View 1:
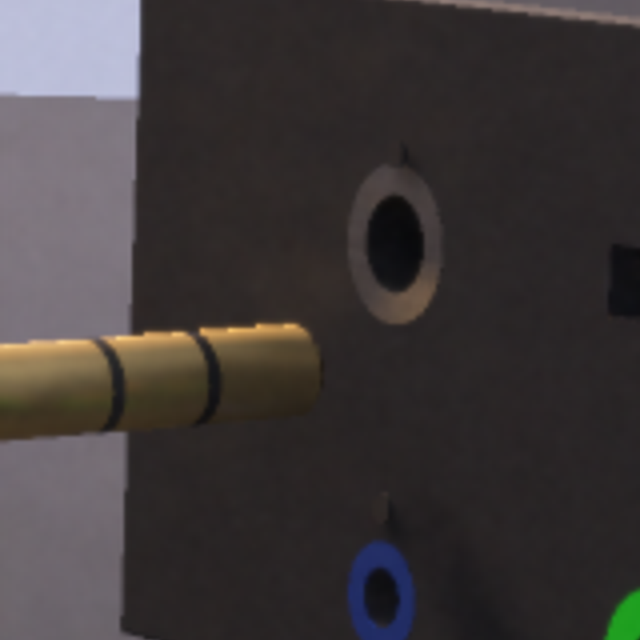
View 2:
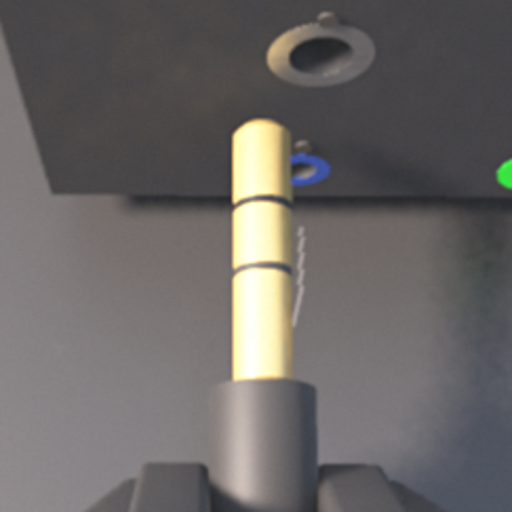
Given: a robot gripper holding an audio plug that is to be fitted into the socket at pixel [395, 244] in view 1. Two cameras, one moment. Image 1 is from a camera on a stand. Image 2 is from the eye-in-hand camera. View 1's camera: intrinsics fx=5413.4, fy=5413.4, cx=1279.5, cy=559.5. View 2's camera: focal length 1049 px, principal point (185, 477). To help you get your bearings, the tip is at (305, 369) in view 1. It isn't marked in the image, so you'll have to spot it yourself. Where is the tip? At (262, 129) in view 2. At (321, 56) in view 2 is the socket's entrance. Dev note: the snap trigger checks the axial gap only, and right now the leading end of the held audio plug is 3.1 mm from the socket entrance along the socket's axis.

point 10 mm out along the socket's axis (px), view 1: (272, 245)
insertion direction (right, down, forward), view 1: [0.71, -0.05, 0.70]
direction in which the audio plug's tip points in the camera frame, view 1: [0.71, -0.09, 0.70]
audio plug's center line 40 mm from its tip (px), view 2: (263, 483)
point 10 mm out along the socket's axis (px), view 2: (322, 144)
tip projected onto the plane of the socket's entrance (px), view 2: (262, 104)
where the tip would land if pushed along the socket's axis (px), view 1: (343, 368)
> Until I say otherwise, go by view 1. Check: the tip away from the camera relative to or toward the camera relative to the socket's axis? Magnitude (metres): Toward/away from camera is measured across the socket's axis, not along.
away, 0.0066 m
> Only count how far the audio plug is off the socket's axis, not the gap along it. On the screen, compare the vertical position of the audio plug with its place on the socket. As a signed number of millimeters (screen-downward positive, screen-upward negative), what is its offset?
+8.5 mm
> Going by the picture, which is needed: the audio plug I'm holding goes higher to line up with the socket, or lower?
higher
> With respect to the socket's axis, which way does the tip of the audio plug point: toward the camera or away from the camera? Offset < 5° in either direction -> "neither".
neither
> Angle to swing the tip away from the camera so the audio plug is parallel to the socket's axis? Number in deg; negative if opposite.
0
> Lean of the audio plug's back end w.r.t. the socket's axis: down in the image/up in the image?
down
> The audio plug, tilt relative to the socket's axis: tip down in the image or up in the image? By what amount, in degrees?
up, 2°
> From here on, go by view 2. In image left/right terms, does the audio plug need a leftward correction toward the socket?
No
